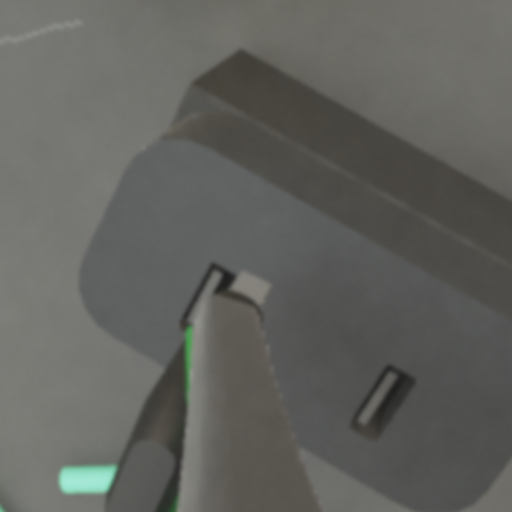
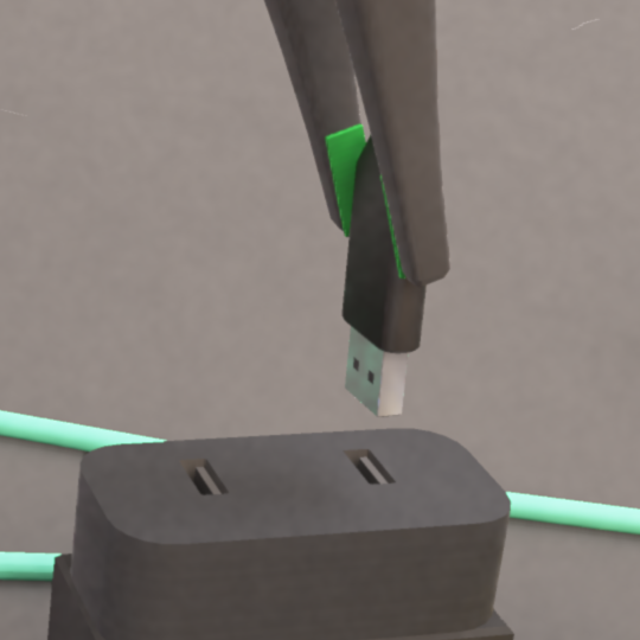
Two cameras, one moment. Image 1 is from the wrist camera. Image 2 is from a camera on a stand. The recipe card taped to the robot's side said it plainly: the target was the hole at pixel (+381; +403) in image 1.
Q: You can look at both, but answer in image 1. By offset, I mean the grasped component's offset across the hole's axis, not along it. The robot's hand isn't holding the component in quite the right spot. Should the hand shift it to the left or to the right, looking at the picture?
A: It should shift it to the right.
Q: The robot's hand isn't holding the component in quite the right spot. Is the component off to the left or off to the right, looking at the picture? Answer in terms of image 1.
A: It's off to the left.
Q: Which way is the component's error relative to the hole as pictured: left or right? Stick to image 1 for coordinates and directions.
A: Left
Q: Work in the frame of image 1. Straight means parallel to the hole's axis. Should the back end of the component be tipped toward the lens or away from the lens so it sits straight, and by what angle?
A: Toward the lens, 2.4°
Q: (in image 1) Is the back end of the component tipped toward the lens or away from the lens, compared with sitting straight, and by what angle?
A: Away from the lens, 2.4°
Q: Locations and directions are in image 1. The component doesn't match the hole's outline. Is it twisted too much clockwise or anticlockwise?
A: anticlockwise
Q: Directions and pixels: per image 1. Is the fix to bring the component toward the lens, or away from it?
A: Away from the lens, 12 mm.
